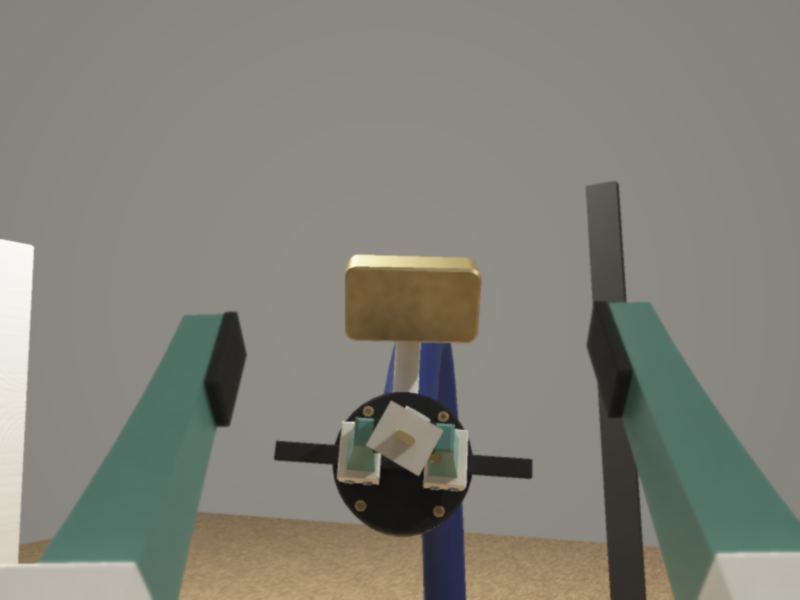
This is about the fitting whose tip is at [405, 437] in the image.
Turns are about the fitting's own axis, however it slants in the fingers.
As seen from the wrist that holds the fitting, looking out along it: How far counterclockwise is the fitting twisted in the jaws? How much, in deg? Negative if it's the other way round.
25.7
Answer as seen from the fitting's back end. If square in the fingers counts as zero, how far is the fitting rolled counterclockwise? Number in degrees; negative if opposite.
25.7
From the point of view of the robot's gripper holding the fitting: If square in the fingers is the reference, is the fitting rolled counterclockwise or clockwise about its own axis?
counterclockwise
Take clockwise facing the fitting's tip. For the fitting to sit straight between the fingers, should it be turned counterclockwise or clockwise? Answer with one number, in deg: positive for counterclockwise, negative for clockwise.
25.7
